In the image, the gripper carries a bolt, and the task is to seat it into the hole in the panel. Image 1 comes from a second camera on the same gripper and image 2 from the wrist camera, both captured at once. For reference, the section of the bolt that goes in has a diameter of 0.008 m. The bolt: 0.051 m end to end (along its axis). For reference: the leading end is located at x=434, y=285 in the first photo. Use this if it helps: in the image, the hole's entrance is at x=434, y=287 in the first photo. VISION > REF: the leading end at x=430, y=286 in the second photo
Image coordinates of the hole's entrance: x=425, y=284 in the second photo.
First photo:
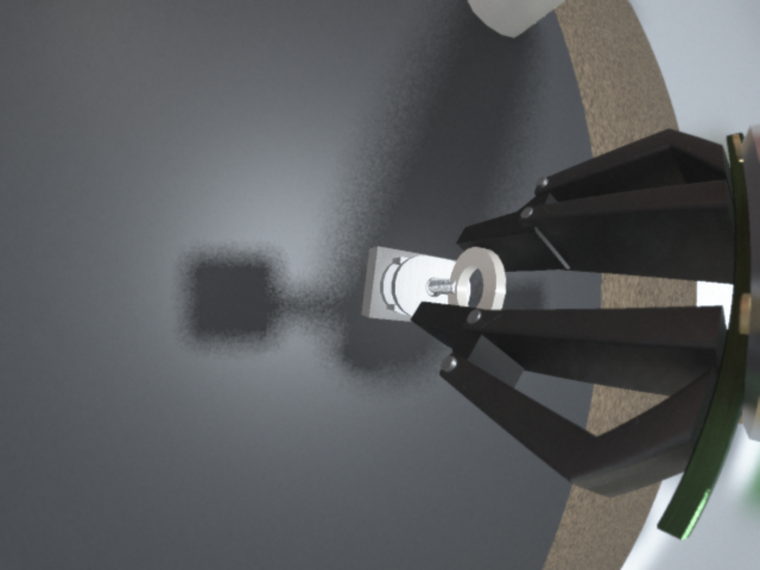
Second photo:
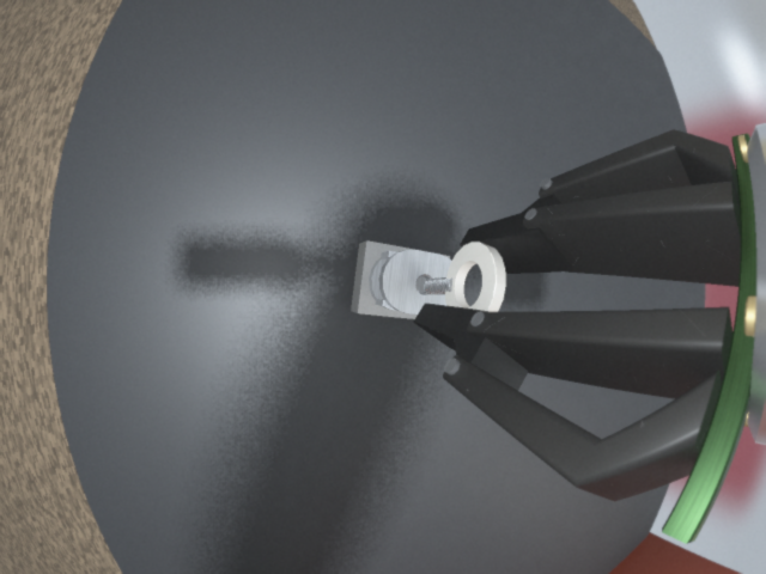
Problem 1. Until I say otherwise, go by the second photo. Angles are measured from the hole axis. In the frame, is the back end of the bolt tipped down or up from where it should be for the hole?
up
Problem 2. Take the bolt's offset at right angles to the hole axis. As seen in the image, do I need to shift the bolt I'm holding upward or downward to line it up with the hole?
upward
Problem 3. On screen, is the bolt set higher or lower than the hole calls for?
lower
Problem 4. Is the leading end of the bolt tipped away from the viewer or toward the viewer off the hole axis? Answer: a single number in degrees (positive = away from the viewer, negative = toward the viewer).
-1.3
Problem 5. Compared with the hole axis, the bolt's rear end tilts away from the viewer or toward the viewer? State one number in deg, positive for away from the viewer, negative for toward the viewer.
1.3
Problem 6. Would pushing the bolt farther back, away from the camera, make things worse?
Yes
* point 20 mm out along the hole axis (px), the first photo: x=456, y=288
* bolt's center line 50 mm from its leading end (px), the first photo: x=498, y=291
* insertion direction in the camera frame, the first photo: [-0.34, -0.01, 0.94]
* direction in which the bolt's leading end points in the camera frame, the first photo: [-0.32, -0.04, 0.95]
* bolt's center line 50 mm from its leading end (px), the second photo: x=498, y=283
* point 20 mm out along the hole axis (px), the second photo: x=446, y=284
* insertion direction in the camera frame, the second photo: [-0.34, -0.01, 0.94]
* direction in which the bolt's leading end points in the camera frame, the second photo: [-0.37, 0.03, 0.93]
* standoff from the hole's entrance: 2 mm
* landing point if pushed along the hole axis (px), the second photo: x=427, y=286
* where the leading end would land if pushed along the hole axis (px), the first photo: x=432, y=285
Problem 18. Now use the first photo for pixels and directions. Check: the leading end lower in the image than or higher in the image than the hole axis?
higher
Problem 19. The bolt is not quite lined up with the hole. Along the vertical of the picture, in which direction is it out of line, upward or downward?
Upward
